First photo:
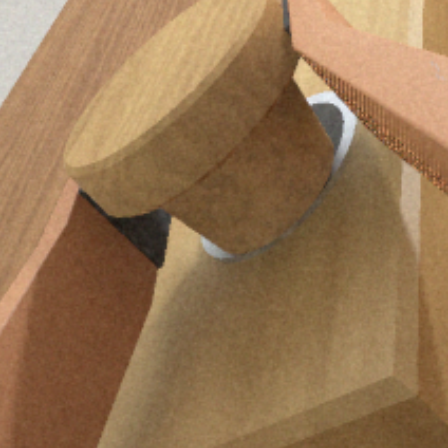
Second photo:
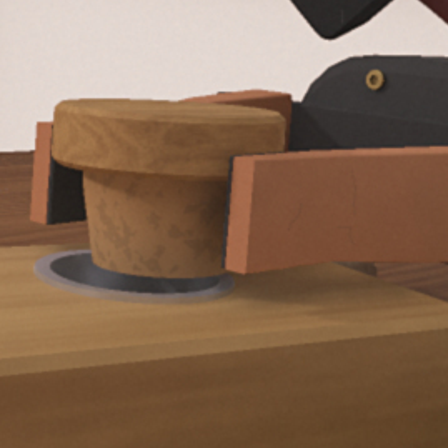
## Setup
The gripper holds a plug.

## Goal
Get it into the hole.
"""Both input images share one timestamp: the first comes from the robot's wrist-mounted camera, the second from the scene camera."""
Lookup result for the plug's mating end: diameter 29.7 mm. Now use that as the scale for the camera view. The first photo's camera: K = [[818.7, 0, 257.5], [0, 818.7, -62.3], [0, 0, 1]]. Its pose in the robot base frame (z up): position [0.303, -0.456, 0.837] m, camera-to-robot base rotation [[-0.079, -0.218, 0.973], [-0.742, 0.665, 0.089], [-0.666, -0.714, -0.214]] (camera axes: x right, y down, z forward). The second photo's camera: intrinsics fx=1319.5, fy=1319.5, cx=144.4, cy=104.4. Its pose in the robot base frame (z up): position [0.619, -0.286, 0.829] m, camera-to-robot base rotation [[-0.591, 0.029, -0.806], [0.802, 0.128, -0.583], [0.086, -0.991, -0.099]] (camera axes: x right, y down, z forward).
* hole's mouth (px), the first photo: (276, 169)
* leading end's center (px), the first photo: (274, 190)
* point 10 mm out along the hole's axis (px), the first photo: (237, 131)
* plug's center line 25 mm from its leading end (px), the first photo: (174, 83)
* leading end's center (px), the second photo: (161, 263)
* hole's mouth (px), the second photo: (134, 271)
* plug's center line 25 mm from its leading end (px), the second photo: (168, 126)
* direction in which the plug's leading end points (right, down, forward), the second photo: [-0.05, 1.00, 0.07]
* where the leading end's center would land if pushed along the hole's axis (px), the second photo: (161, 267)
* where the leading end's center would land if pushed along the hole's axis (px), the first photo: (277, 193)
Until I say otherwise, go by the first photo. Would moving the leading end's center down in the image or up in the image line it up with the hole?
up
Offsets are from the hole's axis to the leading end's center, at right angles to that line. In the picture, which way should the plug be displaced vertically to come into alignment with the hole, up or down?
Up
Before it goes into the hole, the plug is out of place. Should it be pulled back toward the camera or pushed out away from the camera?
Pushed out
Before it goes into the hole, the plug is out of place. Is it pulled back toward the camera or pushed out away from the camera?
Pulled back
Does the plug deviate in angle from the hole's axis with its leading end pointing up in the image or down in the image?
down
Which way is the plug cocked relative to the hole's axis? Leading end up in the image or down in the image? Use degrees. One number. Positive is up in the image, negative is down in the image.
-2.4
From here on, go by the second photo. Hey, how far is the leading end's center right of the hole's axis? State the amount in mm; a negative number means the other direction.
4.6
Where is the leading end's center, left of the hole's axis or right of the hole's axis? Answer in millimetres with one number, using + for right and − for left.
4.6
